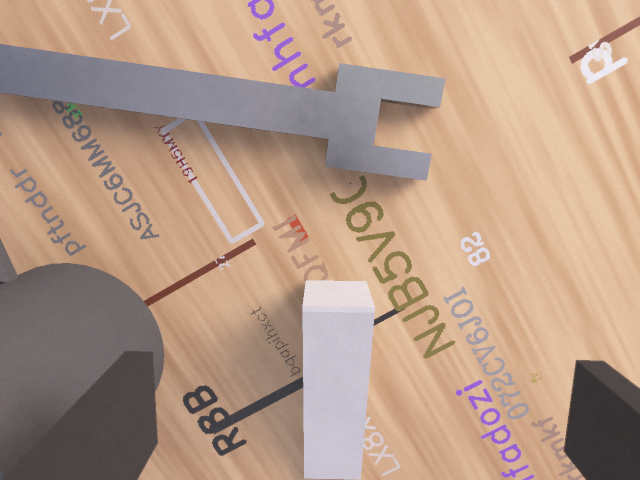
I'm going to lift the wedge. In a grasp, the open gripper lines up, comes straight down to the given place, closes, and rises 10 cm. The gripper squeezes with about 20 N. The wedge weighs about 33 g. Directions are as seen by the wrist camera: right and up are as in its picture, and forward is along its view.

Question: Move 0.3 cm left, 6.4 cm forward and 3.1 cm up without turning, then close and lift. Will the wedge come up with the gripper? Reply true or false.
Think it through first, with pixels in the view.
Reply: Open fingertips: (209, 253) and (466, 258)
Their height above the table: 1.5 cm
Way in: clear.
Between the pads: nothing. They close 0.2 cm to the side of it.
Answer: false

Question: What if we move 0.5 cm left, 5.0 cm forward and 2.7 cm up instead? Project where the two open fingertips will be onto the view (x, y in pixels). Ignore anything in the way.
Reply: (195, 266) and (473, 272)

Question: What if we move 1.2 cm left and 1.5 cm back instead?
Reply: (70, 420) and (546, 430)

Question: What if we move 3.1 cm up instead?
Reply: (157, 260) and (567, 268)

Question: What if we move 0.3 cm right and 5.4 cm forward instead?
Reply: (219, 344) and (492, 350)

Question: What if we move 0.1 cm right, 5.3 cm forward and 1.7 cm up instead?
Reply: (214, 293) and (488, 298)
